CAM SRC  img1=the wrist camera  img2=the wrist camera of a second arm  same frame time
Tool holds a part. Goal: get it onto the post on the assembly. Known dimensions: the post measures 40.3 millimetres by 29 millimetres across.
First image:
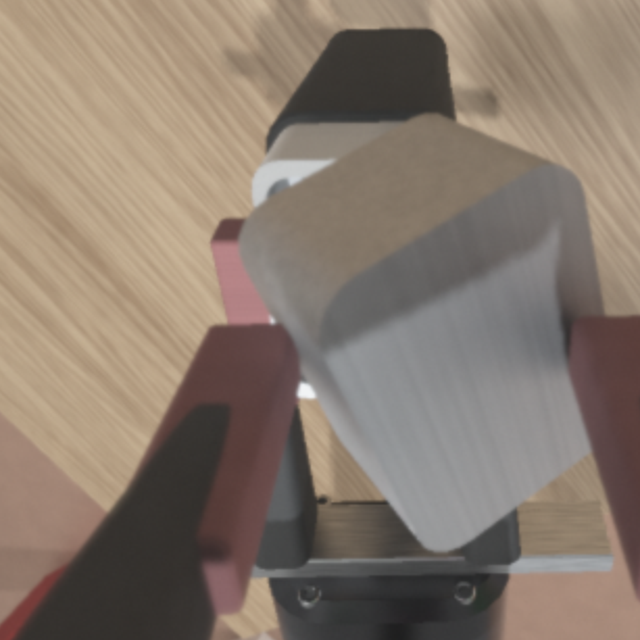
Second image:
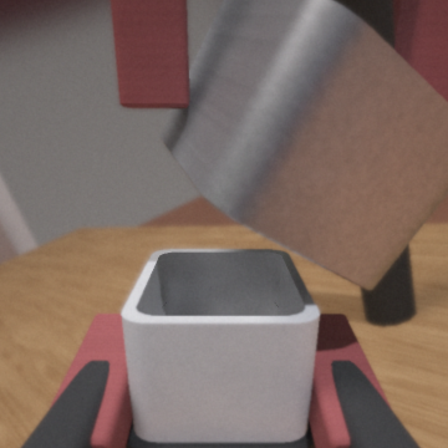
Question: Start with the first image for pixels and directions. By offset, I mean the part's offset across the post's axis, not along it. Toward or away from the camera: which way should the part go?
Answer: Away from the camera
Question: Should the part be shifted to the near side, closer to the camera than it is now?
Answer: No
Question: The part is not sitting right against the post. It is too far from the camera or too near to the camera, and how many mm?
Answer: Too near to the camera, by 5 mm.
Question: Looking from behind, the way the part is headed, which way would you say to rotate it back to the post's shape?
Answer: Clockwise.
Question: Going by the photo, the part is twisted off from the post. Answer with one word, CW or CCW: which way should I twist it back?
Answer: CW
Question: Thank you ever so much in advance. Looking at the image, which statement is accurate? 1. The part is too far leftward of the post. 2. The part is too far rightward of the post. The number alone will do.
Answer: 2
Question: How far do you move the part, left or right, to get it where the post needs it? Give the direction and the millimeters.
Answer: 6 mm left
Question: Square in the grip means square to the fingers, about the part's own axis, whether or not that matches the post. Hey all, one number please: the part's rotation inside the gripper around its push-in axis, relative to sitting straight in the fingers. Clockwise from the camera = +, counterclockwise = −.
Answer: -18°
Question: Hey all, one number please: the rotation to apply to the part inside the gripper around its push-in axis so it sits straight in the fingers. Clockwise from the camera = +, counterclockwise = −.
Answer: 18°
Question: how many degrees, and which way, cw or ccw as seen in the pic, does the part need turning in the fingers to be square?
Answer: 18° cw
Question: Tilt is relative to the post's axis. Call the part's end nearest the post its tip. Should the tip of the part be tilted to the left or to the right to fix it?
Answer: The tip should be tilted to the right.
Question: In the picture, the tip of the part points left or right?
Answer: left
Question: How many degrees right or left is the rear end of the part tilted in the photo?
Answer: 30° right.
